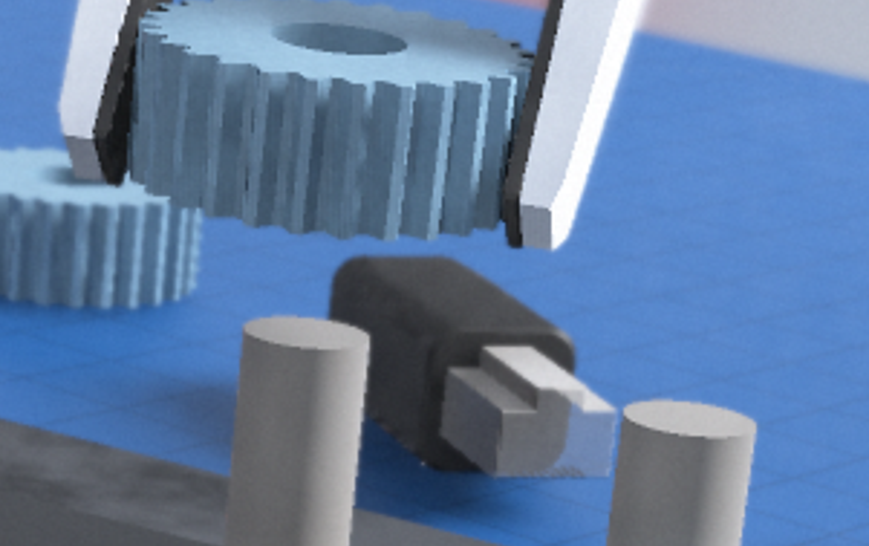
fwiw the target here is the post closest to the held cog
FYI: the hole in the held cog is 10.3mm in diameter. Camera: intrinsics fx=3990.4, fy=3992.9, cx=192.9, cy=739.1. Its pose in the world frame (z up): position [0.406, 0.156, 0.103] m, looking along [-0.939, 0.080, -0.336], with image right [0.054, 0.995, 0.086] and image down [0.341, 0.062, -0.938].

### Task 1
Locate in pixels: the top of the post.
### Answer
(306, 332)

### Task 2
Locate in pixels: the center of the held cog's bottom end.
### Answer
(322, 187)

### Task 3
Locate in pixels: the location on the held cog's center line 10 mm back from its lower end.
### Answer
(336, 56)

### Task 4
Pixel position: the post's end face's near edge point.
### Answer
(305, 347)

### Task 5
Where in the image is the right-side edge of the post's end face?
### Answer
(370, 338)

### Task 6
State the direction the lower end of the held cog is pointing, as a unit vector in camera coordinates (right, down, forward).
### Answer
[-0.09, 0.92, 0.37]

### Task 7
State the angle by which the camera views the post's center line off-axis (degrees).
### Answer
76°

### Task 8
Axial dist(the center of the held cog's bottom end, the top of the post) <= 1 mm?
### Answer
No

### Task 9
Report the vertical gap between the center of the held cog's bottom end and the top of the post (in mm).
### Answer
11.9 mm

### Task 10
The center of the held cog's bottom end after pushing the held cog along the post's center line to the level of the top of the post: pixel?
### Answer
(307, 341)

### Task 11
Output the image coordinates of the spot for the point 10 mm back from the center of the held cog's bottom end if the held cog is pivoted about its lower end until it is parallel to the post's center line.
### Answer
(335, 55)

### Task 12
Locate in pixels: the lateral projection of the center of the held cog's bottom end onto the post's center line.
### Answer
(321, 179)

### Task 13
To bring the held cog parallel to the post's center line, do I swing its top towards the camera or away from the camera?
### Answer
Away

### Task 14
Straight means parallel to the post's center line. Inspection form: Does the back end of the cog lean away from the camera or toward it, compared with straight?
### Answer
The back end leans 2° toward the camera.

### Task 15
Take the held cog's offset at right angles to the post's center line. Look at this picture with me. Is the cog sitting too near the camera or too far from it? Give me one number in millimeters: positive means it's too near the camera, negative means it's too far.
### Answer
+2.8 mm

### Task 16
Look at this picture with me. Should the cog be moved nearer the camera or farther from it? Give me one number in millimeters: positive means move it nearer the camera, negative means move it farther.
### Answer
-2.8 mm

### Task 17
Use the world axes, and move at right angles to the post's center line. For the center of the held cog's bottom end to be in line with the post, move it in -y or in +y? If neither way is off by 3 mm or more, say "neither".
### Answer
neither

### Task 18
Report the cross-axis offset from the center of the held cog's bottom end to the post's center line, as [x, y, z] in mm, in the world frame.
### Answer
[-2.8, 0.2, 0.0]

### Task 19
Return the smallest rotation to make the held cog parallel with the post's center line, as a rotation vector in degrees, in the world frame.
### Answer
[0, -2, 0]

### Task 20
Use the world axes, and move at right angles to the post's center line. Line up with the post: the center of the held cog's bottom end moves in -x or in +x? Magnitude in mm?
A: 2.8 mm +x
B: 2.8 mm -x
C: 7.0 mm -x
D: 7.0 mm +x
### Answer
B
